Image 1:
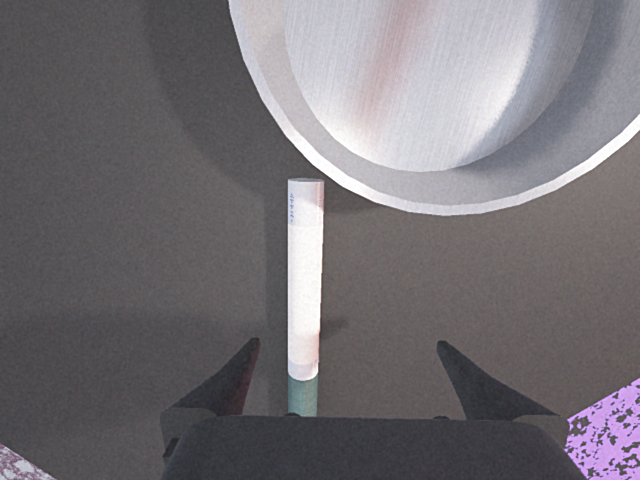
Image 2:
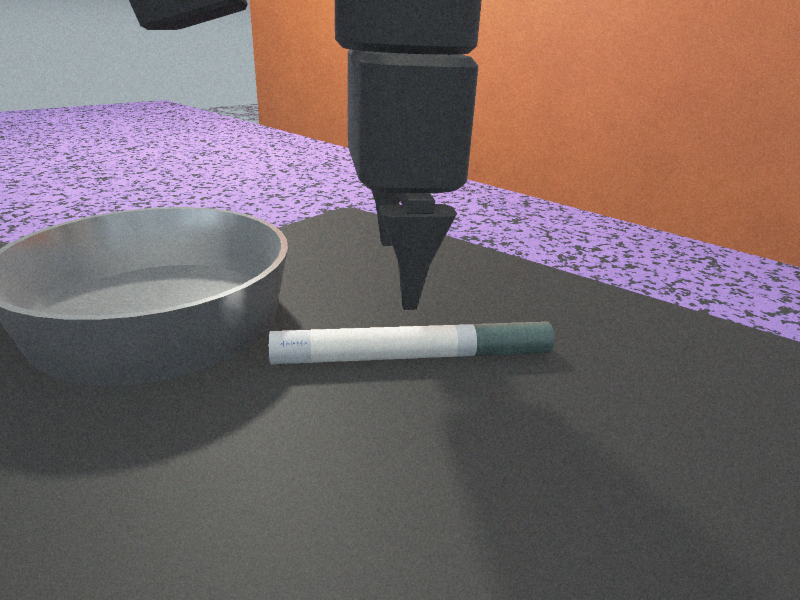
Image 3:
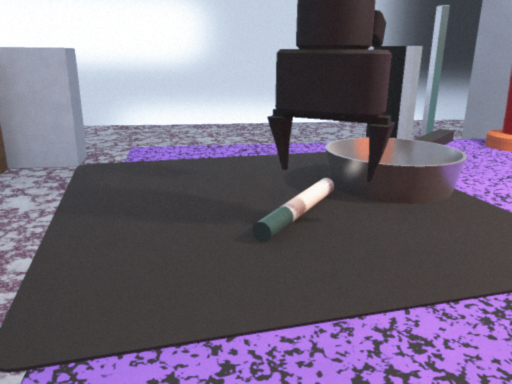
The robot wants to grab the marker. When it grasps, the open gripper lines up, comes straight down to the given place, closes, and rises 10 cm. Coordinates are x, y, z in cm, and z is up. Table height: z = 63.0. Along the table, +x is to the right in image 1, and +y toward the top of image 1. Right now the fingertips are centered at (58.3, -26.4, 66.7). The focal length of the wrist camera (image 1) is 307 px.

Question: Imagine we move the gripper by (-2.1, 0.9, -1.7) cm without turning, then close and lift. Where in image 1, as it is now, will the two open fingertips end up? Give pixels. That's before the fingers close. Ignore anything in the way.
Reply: (219, 302) and (378, 305)

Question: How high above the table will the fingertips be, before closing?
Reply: 2.0 cm

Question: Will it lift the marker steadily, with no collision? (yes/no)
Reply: no

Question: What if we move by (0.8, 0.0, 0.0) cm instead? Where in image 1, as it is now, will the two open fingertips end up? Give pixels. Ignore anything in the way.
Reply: (278, 343) and (455, 346)

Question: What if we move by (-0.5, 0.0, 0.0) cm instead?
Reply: (247, 342) and (423, 345)

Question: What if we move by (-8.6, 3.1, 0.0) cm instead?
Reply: (34, 271) and (219, 274)
